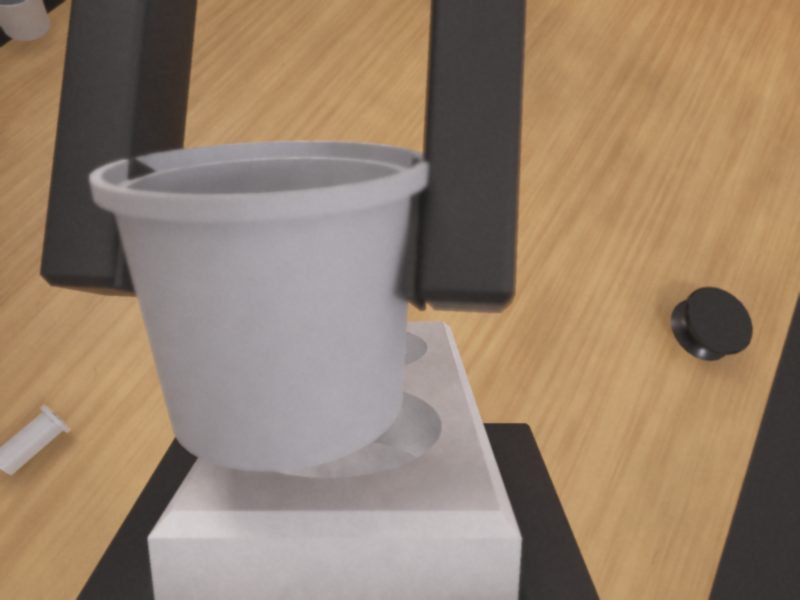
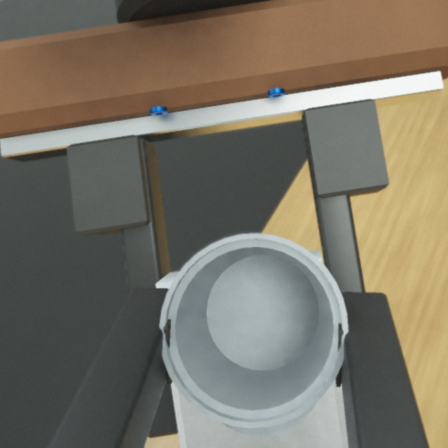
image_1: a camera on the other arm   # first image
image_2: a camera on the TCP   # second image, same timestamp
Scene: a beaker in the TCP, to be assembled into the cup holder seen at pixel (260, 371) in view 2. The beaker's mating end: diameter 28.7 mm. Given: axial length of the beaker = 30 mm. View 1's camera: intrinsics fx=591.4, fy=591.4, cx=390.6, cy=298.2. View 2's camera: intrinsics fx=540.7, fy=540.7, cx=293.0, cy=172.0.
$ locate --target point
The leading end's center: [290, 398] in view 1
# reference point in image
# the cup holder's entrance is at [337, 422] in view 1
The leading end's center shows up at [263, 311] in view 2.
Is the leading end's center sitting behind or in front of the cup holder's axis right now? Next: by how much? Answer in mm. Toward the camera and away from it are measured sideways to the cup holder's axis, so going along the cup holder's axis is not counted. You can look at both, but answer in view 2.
18.9 mm in front
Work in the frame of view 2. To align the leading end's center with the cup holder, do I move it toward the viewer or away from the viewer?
Away
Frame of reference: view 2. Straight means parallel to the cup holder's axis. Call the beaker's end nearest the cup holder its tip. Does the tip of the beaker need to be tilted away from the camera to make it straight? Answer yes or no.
no
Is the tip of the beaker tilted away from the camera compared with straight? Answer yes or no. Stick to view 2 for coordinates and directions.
yes
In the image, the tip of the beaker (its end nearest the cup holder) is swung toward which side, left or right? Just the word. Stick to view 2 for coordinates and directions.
right
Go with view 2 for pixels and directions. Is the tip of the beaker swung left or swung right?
It's swung right.
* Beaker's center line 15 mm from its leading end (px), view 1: [279, 288]
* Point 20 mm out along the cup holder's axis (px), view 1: [335, 303]
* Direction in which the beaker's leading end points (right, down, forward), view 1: [0.02, 0.93, 0.38]
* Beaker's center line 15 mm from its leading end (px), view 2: [258, 318]
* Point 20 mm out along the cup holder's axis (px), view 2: [255, 404]
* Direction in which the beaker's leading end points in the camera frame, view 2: [0.00, 0.15, 0.99]
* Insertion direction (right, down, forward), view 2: [0.00, 0.00, 1.00]
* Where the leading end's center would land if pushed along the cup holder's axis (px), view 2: [265, 299]
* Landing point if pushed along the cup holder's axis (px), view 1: [293, 484]
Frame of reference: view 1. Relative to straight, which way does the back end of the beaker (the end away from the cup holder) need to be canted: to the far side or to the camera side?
Far side
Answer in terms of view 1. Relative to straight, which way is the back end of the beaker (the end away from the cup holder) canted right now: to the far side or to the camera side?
Camera side
